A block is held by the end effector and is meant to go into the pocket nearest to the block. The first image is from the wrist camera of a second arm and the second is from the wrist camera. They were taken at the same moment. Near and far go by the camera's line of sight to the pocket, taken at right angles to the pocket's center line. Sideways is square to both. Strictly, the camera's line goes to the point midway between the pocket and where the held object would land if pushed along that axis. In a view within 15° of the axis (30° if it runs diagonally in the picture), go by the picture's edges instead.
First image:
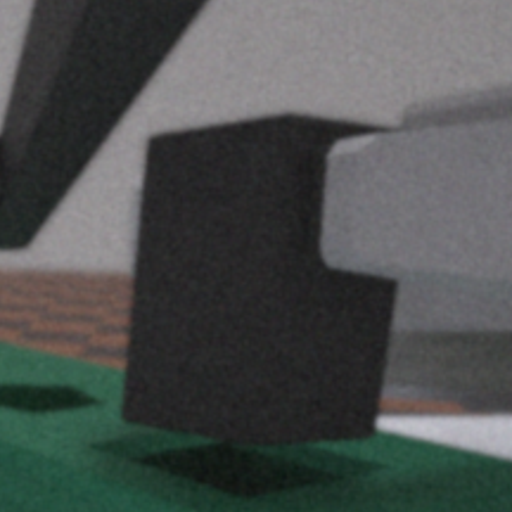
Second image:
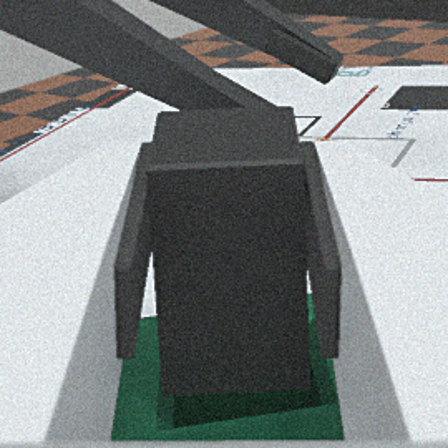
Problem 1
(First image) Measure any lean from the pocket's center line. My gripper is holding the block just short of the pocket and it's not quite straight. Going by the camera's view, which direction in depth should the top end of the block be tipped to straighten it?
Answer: Toward the camera
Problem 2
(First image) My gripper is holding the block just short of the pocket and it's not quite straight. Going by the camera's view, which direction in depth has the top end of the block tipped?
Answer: Away from the camera
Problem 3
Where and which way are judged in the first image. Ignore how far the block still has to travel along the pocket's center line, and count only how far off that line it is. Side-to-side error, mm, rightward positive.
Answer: 1 mm
